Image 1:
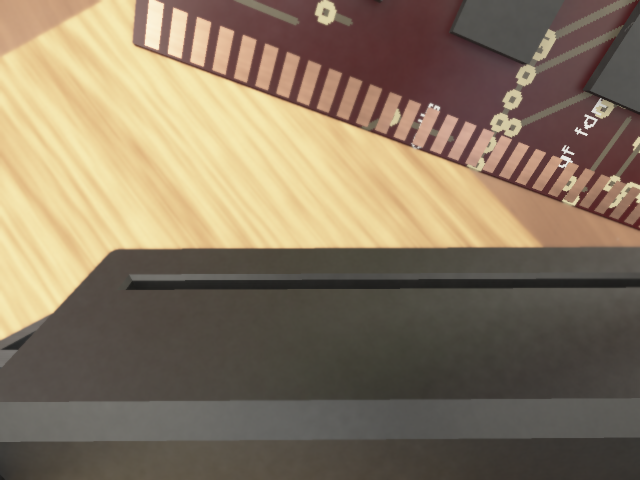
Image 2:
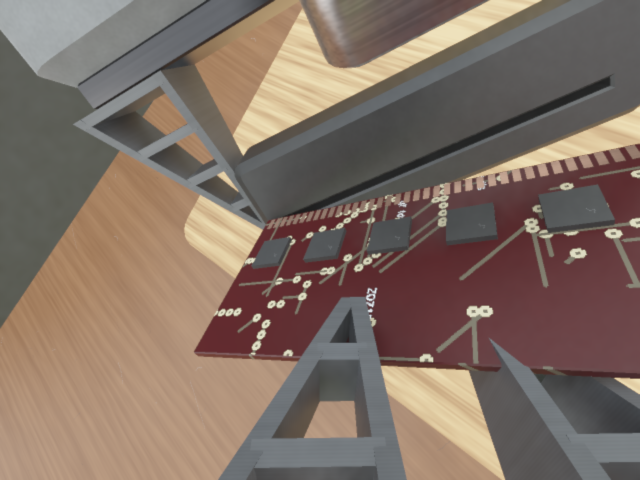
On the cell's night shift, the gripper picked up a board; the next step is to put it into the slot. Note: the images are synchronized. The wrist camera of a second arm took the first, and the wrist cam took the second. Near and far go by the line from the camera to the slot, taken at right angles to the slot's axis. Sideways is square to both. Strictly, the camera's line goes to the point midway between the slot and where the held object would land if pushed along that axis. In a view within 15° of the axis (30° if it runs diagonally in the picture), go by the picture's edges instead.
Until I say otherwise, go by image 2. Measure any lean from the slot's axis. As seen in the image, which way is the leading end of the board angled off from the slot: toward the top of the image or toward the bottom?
top

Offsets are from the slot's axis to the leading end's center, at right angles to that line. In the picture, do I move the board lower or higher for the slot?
Move it higher in the picture.

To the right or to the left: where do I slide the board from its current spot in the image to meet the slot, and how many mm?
To the right, 5 mm

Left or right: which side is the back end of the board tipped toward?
Left

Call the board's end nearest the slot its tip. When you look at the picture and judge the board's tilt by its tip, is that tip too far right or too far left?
The tip is too far right.

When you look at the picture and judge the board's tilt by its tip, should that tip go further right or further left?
The tip should go further left.

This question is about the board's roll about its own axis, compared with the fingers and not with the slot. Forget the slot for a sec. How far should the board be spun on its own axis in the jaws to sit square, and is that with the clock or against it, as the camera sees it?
27 degrees with the clock
